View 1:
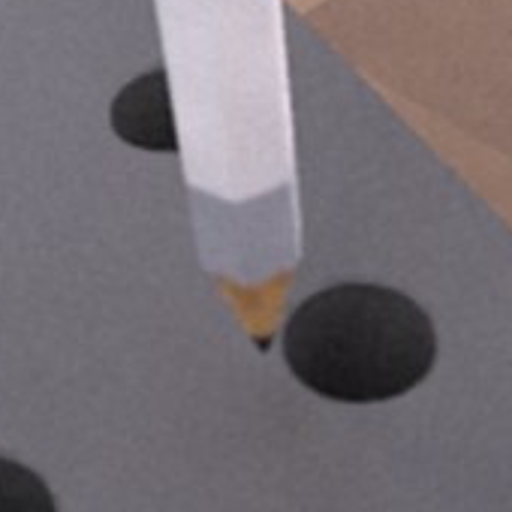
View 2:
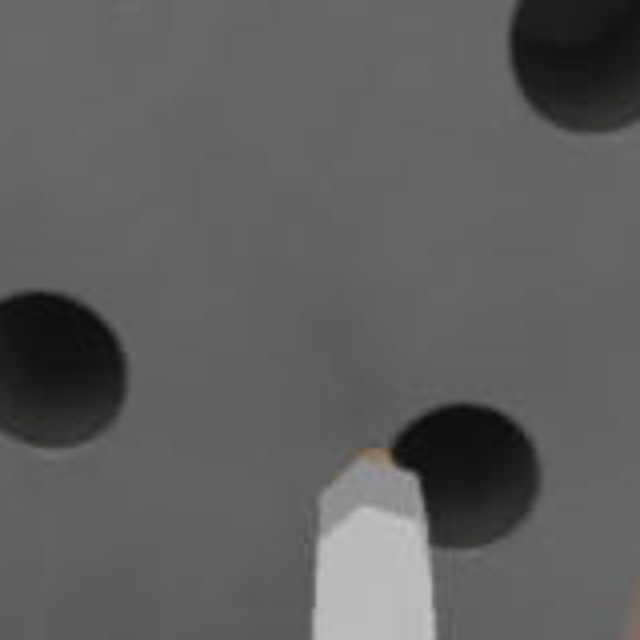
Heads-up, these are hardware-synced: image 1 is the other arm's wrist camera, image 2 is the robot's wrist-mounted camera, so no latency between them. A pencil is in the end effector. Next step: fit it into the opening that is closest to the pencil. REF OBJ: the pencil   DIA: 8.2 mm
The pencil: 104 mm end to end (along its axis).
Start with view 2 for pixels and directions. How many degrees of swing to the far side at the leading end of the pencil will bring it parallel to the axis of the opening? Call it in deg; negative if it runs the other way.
-2
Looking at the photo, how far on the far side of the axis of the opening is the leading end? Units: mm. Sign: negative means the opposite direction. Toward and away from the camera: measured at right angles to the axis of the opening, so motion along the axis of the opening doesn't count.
-4.0
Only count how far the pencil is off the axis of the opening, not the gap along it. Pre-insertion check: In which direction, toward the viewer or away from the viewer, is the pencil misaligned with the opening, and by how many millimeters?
Toward the viewer, 4.0 mm
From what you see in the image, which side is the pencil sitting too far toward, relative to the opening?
The left
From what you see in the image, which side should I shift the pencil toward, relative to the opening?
The right
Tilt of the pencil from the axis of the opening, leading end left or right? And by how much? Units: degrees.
0 degrees
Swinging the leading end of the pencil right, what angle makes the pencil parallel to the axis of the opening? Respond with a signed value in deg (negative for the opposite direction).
0
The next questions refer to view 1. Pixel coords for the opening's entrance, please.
x=358, y=336
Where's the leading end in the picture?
x=264, y=349
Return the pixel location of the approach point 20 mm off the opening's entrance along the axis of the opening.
x=354, y=158
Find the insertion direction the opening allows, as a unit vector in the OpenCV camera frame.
[0.10, 0.71, 0.69]
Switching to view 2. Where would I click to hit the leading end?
x=374, y=449
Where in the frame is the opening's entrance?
x=461, y=481
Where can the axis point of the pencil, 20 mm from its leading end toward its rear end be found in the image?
x=374, y=556
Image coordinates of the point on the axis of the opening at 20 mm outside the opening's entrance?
x=473, y=596
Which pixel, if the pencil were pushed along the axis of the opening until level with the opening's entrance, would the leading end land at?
x=373, y=440
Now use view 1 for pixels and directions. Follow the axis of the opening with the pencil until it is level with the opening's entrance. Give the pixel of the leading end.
x=265, y=363
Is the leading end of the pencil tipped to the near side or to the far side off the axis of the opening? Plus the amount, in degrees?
1 degree to the near side
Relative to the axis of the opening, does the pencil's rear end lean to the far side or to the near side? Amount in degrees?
1 degree to the far side
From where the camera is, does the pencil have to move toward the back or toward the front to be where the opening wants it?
back
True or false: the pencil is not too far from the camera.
True
